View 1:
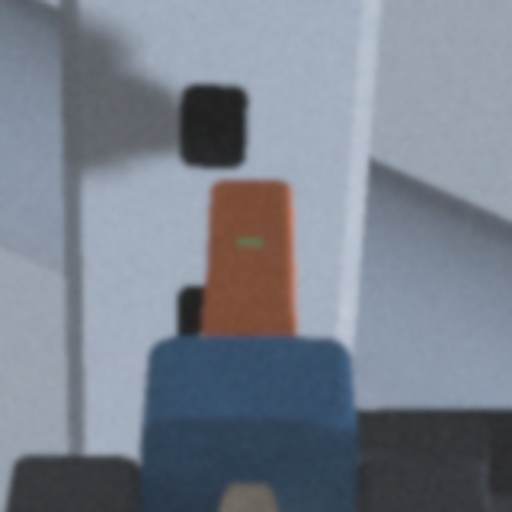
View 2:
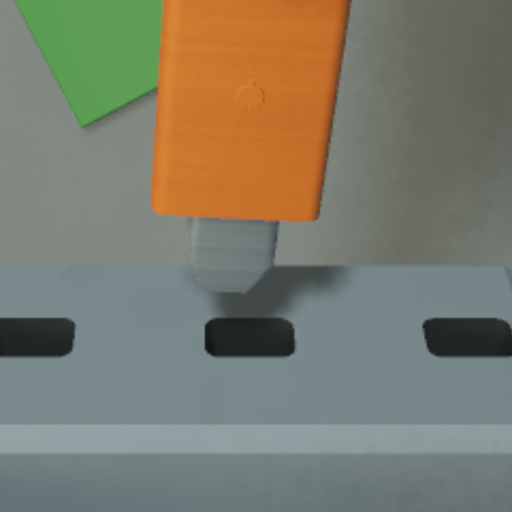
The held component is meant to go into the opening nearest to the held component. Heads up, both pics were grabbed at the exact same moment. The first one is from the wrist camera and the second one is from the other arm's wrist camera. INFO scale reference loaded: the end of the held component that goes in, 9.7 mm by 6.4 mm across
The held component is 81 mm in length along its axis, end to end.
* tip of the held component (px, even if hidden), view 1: [251, 206]
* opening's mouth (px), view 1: [213, 127]
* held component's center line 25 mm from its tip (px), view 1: [250, 328]
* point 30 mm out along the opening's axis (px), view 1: [212, 280]
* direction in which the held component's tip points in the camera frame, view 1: [-0.02, -0.50, 0.86]
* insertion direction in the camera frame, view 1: [-0.04, -0.57, 0.82]
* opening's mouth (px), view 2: [249, 337]
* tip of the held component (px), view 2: [225, 282]
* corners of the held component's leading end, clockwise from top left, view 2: [201, 272], [248, 274], [250, 293], [202, 291]
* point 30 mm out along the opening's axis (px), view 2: [256, 116]
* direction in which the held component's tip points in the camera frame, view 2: [-0.08, 0.82, 0.57]
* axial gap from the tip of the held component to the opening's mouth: 11.1 mm
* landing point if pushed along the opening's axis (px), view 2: [224, 359]
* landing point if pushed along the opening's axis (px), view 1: [250, 152]
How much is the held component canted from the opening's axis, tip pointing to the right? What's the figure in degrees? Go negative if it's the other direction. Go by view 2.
-4.1
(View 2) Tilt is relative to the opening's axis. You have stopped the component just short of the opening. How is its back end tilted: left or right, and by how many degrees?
Right, 4.1°
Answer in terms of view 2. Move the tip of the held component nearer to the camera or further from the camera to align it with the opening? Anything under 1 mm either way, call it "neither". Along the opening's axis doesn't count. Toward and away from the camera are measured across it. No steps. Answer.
further
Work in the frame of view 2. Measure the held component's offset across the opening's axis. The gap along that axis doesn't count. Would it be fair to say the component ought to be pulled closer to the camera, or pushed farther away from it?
pushed
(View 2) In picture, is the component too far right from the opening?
No
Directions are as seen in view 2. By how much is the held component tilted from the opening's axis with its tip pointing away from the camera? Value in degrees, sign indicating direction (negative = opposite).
-1.2
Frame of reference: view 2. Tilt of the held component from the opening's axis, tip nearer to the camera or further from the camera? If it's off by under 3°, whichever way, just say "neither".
neither
